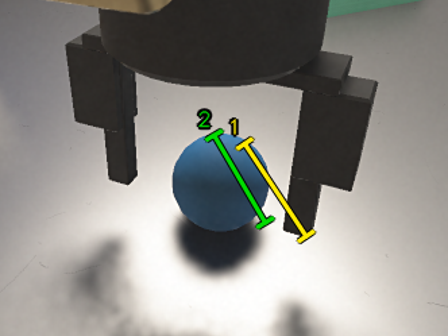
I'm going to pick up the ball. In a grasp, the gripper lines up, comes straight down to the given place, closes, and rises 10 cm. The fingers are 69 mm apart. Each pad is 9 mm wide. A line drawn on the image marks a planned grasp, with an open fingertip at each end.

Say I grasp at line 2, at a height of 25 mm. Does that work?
Yes
